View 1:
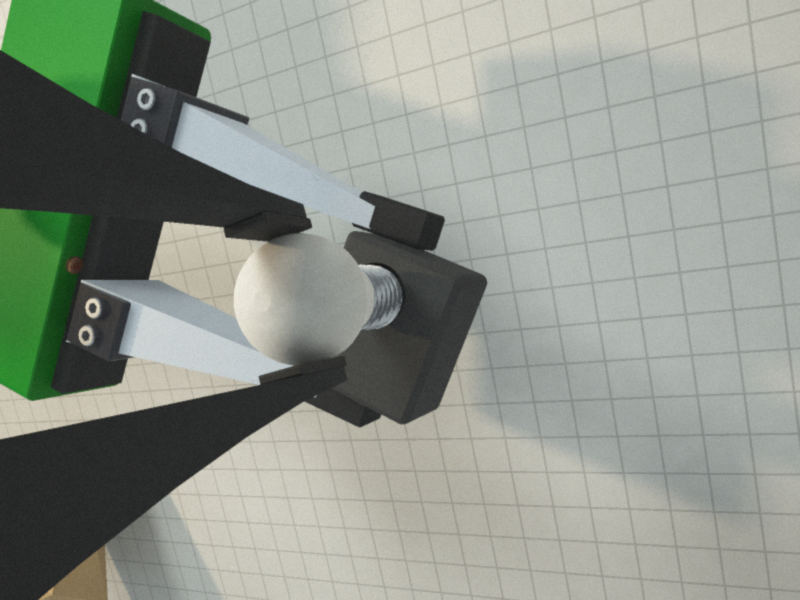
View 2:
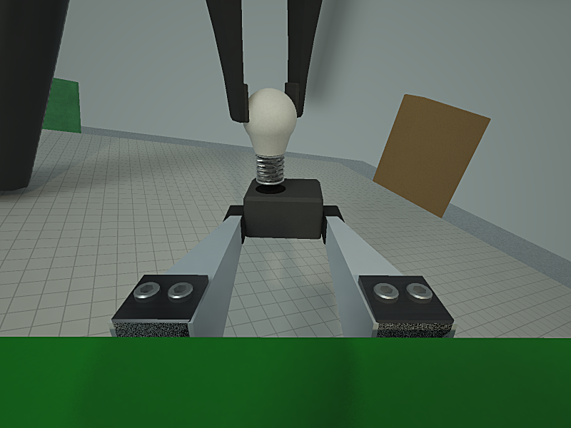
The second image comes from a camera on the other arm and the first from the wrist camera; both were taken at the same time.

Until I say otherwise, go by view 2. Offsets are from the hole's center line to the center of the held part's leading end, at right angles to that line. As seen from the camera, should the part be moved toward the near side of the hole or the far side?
near

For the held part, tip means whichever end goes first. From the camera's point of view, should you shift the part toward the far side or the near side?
The near side

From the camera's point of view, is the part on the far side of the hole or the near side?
The far side

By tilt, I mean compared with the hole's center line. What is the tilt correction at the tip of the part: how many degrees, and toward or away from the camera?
1.7° toward the camera
